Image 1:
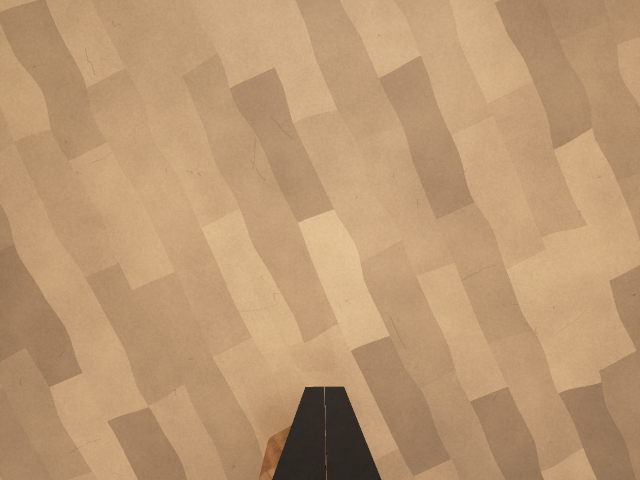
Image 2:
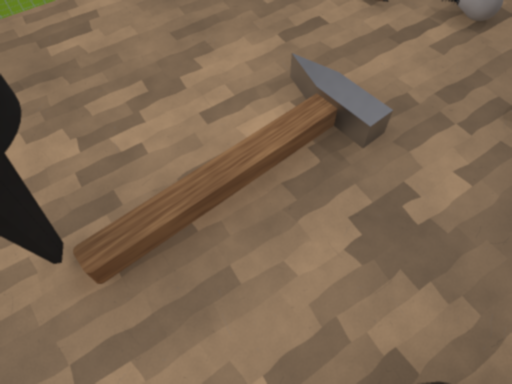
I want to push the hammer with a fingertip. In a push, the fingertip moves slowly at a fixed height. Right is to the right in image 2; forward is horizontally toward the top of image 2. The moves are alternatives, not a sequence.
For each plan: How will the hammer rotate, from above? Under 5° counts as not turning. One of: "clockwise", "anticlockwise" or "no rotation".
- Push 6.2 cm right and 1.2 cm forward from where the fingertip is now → anticlockwise
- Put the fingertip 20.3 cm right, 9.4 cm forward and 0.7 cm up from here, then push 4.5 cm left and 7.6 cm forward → clockwise
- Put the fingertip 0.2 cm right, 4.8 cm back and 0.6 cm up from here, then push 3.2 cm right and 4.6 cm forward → no rotation
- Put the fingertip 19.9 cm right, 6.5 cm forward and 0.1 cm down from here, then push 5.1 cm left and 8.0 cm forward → clockwise
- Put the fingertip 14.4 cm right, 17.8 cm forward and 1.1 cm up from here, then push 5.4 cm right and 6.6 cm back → no rotation
